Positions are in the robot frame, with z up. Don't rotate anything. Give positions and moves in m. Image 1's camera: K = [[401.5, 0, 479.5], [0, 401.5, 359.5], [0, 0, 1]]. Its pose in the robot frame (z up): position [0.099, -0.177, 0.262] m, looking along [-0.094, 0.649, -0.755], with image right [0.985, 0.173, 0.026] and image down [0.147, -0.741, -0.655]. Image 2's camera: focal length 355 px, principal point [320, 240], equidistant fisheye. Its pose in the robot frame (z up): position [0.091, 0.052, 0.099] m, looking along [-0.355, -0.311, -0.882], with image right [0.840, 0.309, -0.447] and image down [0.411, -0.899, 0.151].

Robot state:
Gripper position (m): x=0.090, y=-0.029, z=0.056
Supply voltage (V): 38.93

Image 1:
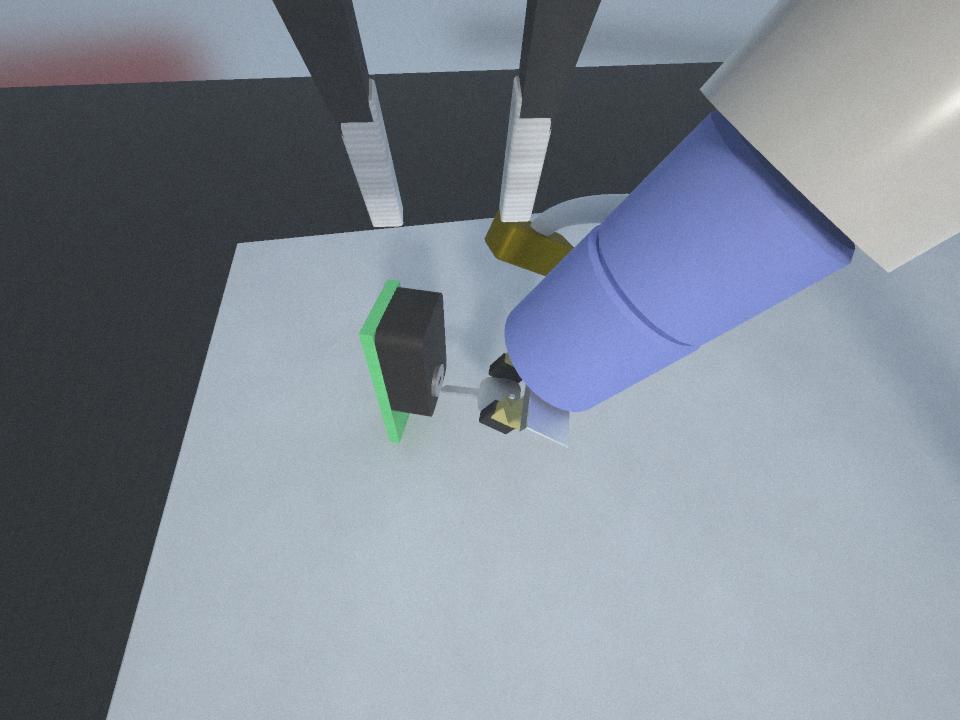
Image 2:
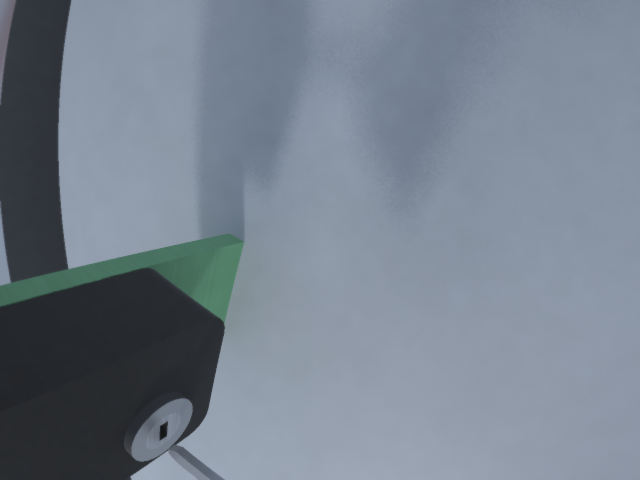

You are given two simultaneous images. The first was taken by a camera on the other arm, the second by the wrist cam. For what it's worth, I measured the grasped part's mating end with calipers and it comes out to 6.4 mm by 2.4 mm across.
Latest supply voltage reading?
38.93 V
